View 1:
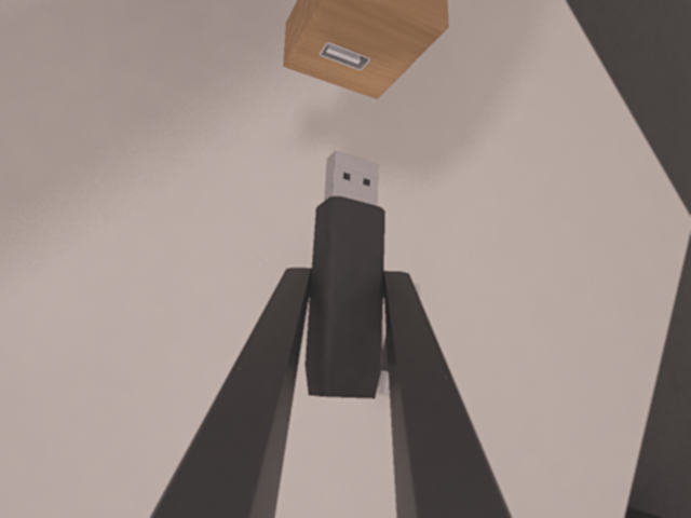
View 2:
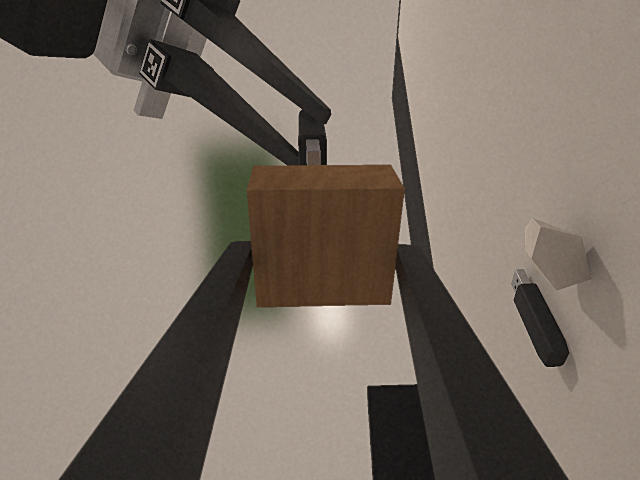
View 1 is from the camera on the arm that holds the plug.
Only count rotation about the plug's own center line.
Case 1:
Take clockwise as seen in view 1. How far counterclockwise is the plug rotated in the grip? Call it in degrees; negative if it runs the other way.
-29
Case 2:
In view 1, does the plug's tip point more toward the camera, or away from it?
away
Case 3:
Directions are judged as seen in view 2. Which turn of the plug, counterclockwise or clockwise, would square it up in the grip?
clockwise
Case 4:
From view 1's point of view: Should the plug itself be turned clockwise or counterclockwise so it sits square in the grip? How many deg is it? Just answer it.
counterclockwise, 29°
